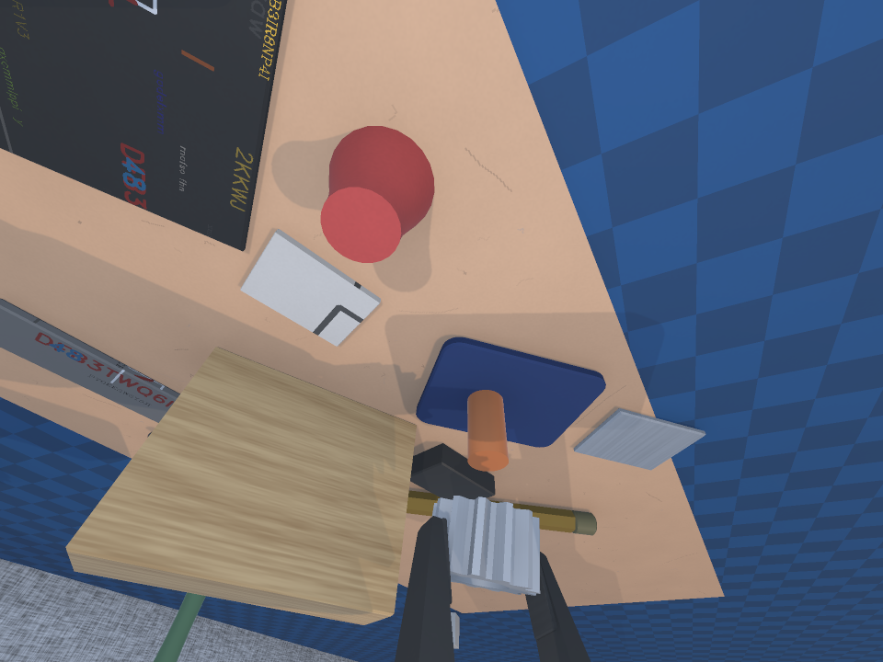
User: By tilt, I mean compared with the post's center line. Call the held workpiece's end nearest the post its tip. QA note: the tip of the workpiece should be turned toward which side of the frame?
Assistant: Left

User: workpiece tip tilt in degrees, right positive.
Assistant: 7

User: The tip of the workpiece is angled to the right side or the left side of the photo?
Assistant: It is angled to the right side.

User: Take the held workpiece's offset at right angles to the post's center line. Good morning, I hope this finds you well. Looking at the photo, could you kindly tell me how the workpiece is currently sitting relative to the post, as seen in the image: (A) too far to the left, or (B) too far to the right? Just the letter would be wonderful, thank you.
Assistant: A

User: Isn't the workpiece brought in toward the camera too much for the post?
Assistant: No

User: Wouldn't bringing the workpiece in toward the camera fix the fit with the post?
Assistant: Yes

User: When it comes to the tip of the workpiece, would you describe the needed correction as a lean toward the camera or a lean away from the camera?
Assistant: Away

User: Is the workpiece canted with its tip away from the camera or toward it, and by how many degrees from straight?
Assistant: Tip toward the camera, 8°
